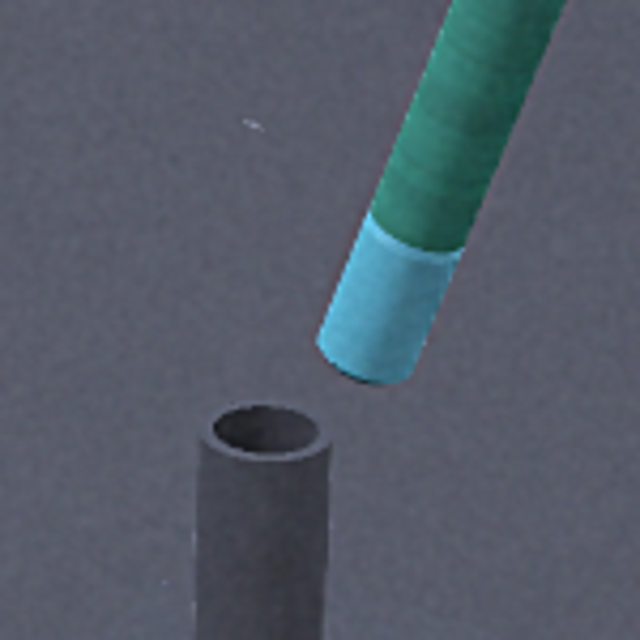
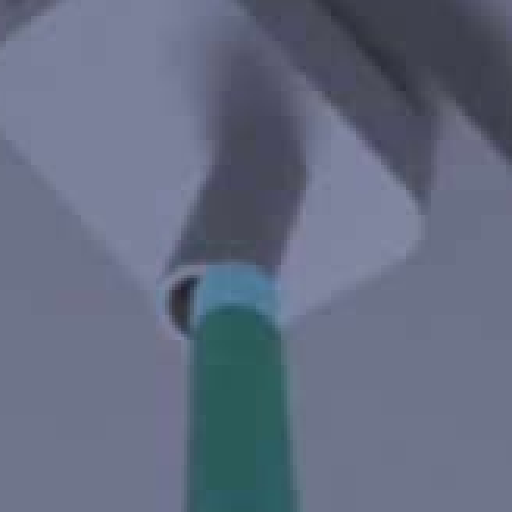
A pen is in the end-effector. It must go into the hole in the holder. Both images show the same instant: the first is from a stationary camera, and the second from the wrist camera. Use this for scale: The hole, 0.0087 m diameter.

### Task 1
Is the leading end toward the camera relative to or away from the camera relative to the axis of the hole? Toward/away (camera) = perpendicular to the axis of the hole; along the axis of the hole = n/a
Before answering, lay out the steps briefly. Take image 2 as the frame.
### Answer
Image 2: leading end at [235, 298], hole at [208, 310]
Image 1: leading end at [361, 363], hole at [266, 429]
Let g be the gap along the axis, d the offset away from image 2's camera, and s the offset to the right in image 2
s ≈ 2.1 mm
In image 2 it looks -2.1 mm out along the axis: 0.56 g + 0.83 d - 0.01 s = -2.1
In image 1 it looks 5.7 mm out along the axis: 0.89 g - 0.03 d - 0.46 s = 5.7
Solving: g = 7.2 mm, d = -7.4 mm
Final answer: toward
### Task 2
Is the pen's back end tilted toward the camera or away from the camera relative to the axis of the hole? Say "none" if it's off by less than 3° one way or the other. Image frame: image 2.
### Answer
toward
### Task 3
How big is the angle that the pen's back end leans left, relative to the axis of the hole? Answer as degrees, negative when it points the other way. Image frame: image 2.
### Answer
-6
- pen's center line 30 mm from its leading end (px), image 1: [487, 53]
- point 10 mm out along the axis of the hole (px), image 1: [270, 320]
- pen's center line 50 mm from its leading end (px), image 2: [240, 500]
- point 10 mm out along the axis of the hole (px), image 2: [189, 361]
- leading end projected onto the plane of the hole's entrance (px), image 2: [248, 262]
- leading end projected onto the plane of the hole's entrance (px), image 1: [357, 442]
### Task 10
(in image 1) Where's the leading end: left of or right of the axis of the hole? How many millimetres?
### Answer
right, 7.5 mm
